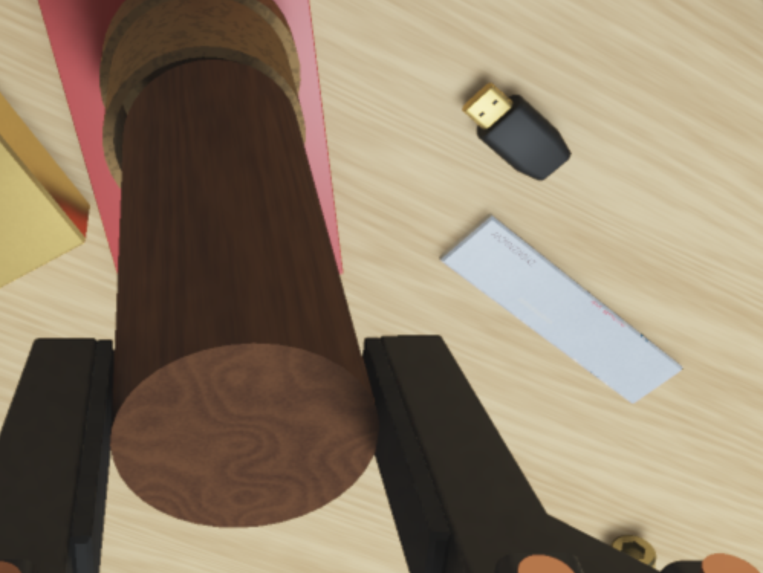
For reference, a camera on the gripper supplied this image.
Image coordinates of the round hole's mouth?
(204, 141)
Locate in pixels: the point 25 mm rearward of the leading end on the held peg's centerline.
(220, 223)
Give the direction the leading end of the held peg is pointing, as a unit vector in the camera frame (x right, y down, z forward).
[-0.04, -0.57, 0.82]
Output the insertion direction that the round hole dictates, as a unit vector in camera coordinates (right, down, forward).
[-0.02, -0.54, 0.84]
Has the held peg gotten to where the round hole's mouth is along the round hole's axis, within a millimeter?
Yes
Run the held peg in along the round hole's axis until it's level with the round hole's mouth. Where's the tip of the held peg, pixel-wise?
(210, 137)
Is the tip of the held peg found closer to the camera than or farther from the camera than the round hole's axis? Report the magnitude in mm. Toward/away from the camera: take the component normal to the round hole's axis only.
0.6 mm closer
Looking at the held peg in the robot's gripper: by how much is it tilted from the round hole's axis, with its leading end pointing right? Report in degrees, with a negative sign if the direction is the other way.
-1
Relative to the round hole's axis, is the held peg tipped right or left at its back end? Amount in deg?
1° right
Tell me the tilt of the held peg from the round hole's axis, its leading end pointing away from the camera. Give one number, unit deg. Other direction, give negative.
-2
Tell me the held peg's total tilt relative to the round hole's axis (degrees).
2
